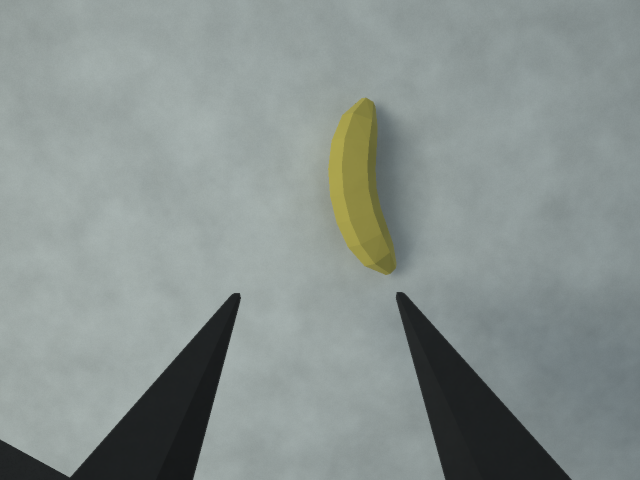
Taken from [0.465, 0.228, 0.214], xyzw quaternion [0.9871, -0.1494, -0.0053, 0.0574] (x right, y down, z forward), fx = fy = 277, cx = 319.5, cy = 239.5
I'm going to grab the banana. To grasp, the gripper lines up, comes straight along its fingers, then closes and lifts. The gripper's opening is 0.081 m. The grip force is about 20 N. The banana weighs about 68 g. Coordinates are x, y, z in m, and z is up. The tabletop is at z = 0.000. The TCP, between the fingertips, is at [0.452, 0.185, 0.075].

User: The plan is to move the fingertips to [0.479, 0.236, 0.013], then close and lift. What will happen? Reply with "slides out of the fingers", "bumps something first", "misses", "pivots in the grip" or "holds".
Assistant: holds

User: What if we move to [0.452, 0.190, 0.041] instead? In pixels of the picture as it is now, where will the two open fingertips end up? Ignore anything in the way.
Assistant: [252, 271] and [379, 271]
